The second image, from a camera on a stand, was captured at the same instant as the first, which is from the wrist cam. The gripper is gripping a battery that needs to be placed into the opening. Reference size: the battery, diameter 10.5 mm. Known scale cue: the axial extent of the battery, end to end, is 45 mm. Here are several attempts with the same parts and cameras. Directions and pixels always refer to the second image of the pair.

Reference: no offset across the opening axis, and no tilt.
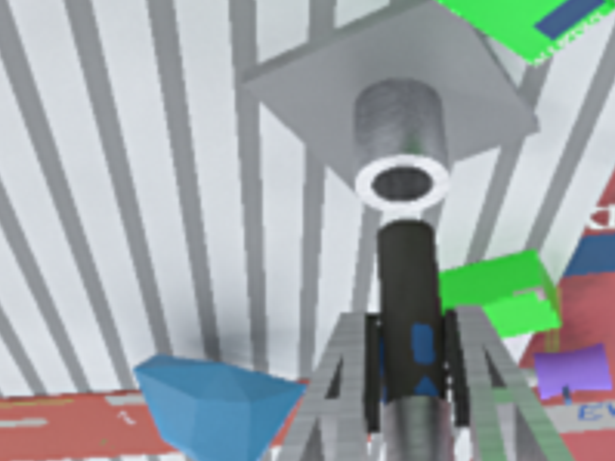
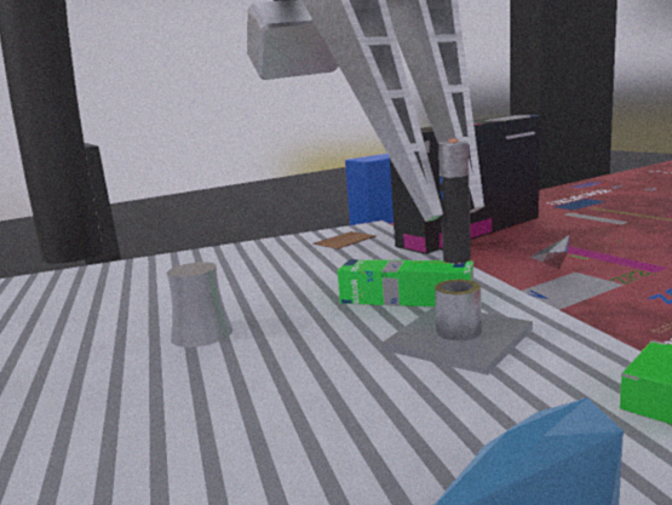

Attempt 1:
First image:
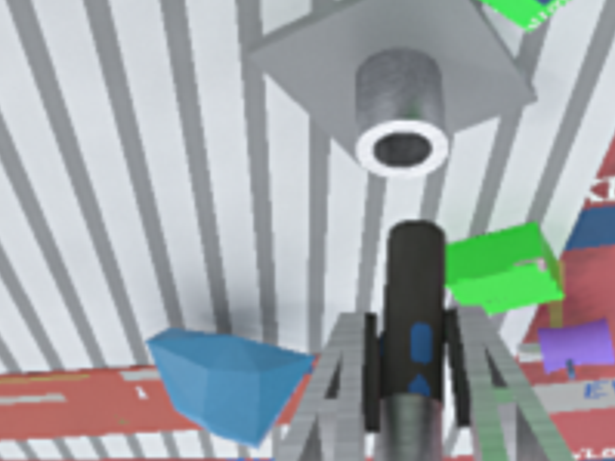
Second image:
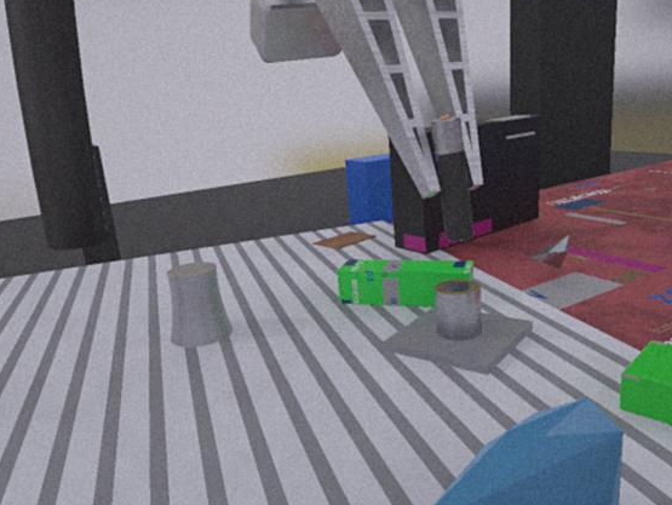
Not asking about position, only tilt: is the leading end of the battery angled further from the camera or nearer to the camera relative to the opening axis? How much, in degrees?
1 degree further
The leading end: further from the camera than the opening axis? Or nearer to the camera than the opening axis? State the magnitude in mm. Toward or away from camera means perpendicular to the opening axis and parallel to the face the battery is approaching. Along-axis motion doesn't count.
1.0 mm further
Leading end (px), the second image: x=460, y=237
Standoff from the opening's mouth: 19.3 mm

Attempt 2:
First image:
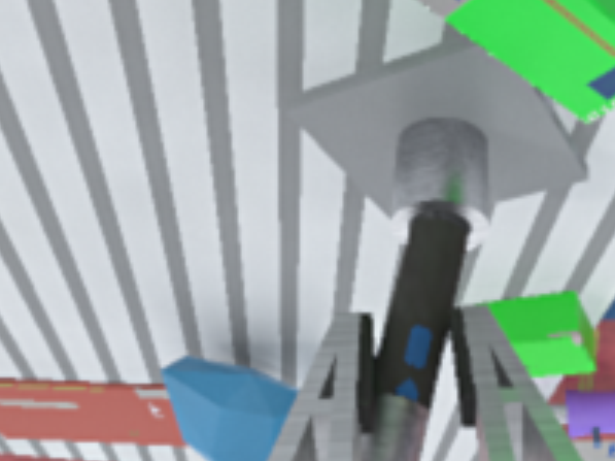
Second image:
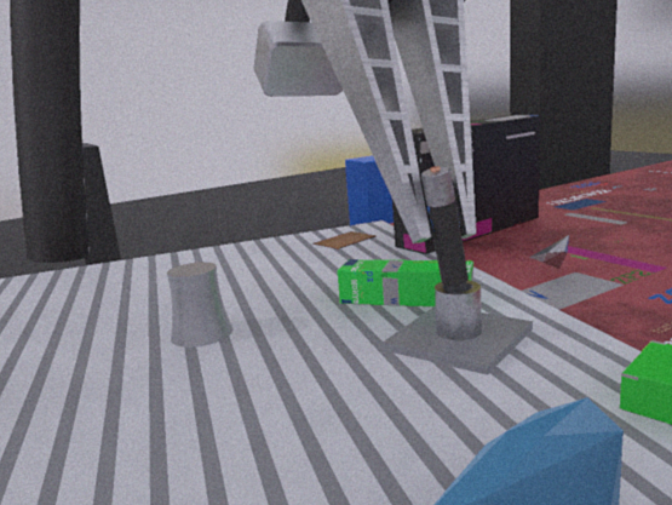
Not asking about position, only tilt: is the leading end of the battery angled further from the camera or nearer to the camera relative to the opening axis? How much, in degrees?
7 degrees further
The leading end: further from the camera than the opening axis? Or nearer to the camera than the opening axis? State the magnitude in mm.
1.3 mm further
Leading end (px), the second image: x=455, y=280
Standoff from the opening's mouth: 2.0 mm
